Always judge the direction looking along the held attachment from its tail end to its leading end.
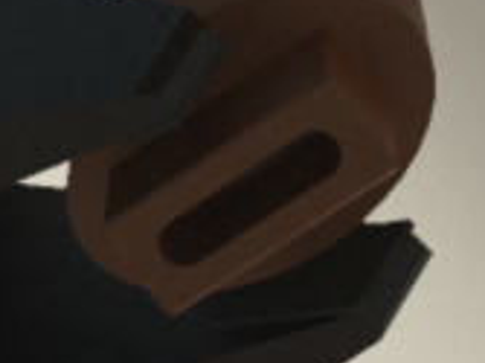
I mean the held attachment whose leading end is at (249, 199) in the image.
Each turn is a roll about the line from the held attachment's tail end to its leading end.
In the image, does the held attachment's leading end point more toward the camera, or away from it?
toward
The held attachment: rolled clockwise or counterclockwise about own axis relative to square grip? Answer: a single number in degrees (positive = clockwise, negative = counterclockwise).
-6
